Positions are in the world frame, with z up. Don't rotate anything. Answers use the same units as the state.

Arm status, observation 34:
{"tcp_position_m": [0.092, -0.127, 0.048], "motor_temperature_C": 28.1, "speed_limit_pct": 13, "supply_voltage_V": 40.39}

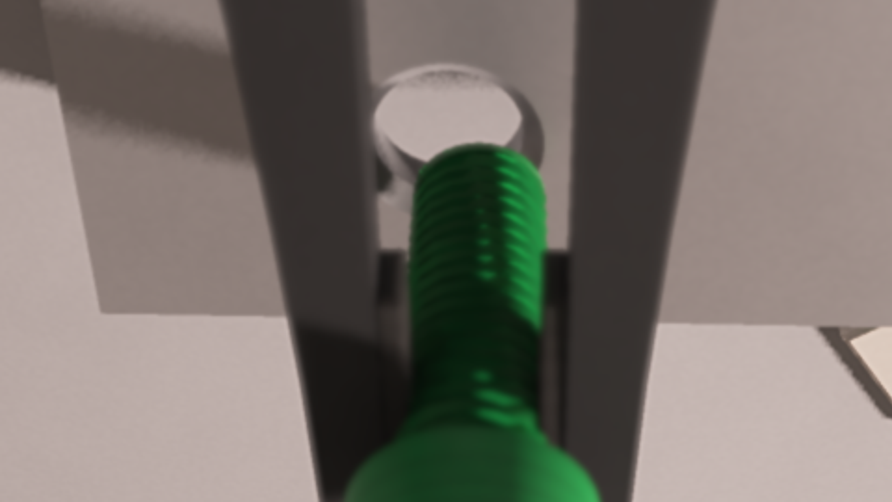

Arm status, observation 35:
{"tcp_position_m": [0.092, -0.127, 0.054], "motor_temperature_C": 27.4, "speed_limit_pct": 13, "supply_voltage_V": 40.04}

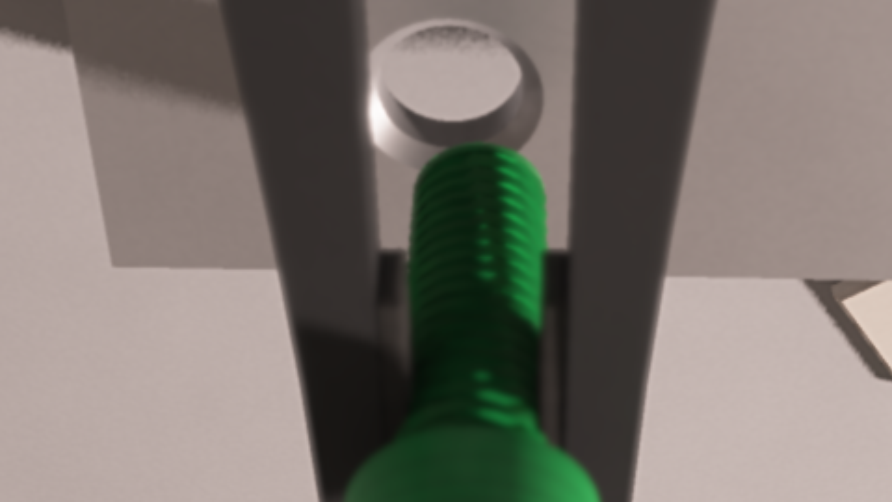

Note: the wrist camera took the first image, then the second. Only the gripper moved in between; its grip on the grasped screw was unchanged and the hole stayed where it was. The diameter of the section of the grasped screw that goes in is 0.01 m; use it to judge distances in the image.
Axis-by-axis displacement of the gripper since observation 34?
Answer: [0.000, 0.000, 0.006]
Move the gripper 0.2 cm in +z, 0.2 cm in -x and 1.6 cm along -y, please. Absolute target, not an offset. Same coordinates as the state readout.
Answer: [0.090, -0.143, 0.056]
